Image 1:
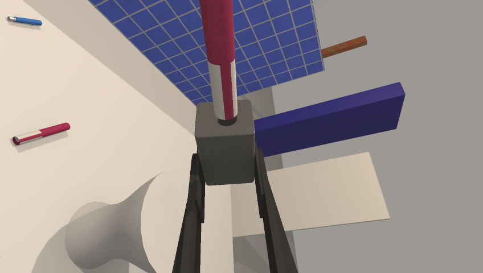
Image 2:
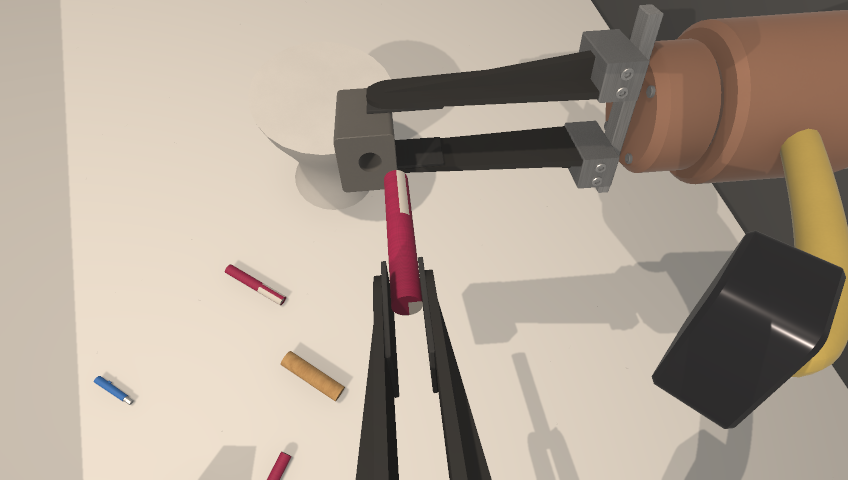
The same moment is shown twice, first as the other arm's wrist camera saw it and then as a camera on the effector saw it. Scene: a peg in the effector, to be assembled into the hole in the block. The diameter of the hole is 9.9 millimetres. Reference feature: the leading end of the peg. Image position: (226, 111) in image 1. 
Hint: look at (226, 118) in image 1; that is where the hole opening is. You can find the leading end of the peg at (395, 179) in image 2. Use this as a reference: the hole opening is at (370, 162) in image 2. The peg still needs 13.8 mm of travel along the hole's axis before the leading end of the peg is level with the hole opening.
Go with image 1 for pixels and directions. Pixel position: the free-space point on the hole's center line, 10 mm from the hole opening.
(225, 102)
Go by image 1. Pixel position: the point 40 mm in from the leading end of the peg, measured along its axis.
(217, 14)
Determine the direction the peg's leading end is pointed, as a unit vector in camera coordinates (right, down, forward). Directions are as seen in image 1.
[0.02, 0.67, 0.74]
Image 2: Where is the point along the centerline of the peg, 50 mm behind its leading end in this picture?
(404, 274)
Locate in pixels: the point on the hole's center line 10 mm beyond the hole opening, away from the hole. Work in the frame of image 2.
(370, 176)
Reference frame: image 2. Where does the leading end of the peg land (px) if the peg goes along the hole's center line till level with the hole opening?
(394, 159)
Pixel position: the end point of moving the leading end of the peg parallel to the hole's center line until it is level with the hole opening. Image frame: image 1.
(228, 134)
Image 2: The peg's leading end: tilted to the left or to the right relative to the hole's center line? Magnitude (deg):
0 degrees
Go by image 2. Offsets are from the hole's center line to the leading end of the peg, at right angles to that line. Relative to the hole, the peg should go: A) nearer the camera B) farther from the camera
B
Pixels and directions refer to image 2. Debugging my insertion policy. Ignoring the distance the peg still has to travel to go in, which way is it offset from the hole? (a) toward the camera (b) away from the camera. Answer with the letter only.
a
